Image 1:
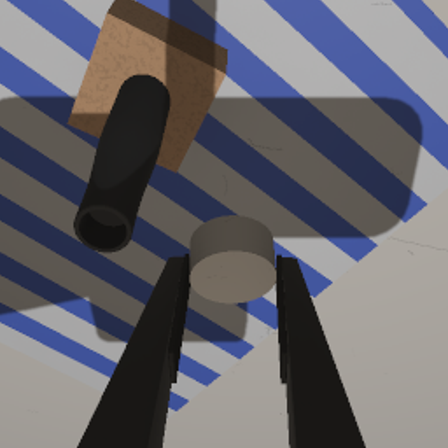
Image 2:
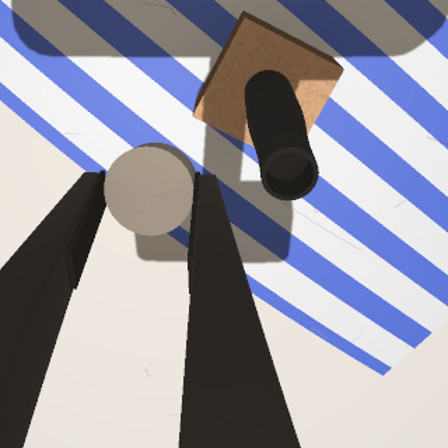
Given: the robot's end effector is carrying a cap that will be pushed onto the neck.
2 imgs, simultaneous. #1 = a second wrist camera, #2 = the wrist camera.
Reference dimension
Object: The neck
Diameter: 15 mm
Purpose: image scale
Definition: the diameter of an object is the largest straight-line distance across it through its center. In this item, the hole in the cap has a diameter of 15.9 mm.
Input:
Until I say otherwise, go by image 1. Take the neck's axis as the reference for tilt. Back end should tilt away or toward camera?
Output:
toward
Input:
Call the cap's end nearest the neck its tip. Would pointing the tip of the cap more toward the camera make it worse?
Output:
Yes
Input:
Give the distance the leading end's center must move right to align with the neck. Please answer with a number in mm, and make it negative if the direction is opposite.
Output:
-32.5
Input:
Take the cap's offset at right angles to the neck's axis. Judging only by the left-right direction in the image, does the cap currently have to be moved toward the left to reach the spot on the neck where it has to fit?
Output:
Yes
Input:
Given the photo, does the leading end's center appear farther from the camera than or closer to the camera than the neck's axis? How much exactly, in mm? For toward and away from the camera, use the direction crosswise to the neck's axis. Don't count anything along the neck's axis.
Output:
7.5 mm closer
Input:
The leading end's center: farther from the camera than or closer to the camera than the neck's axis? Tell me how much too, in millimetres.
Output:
7.5 mm closer
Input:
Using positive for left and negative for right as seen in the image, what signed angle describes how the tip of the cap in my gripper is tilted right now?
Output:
6°
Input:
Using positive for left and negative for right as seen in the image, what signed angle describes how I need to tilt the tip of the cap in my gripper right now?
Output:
-6°
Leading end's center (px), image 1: [231, 243]
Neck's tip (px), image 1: [102, 230]
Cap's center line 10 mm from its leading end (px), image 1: [233, 274]
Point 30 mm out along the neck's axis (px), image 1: [77, 307]
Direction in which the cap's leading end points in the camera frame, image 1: [-0.05, -0.81, 0.59]
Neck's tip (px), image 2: [290, 174]
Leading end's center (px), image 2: [156, 184]
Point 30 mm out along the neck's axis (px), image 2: [304, 228]
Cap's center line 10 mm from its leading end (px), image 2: [149, 190]
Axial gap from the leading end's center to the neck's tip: 5.9 mm
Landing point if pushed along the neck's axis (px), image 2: [159, 175]
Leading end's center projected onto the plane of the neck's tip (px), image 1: [232, 229]
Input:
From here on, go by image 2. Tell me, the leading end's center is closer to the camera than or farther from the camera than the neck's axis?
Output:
Farther
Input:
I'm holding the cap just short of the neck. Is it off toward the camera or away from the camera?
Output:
It's off away from the camera.
